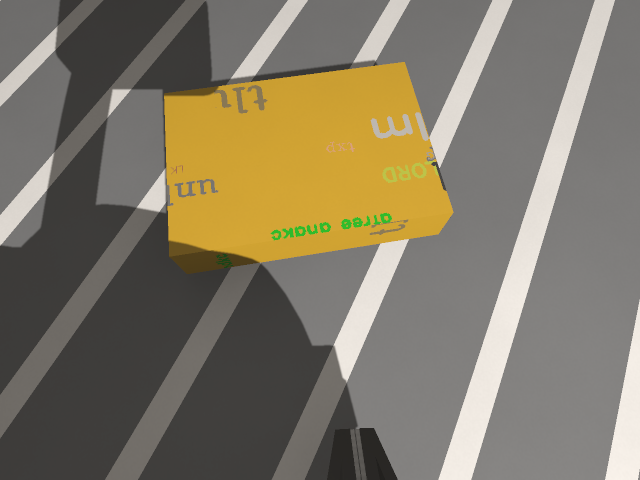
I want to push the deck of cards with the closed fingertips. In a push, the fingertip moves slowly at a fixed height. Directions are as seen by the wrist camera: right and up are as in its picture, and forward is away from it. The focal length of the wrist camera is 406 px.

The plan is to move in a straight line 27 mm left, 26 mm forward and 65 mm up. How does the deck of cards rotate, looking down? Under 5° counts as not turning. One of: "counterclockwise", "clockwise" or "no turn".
clockwise
